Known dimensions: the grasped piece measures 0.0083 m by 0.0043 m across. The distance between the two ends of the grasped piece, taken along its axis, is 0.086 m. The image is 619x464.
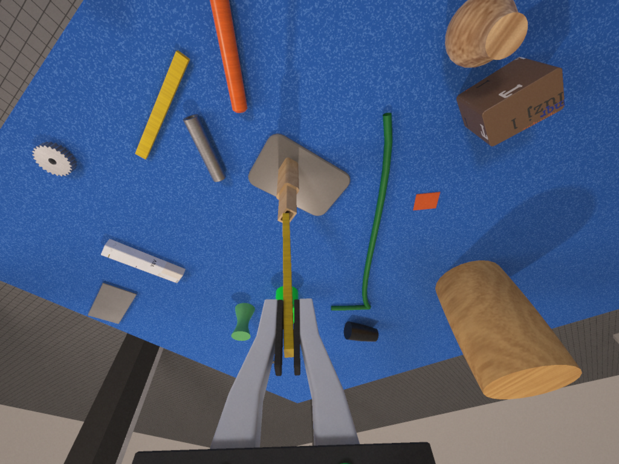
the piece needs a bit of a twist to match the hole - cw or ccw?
cw
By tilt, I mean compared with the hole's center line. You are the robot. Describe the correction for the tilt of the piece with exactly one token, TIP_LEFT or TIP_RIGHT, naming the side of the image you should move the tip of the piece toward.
TIP_RIGHT
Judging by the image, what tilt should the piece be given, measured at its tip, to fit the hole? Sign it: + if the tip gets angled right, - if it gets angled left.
2°
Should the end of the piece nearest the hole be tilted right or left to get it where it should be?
right
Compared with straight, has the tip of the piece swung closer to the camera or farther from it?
closer
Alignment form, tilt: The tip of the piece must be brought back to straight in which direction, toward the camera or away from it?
The tip must be brought back 3° away from the camera.
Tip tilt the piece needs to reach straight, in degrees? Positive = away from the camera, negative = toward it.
+3°
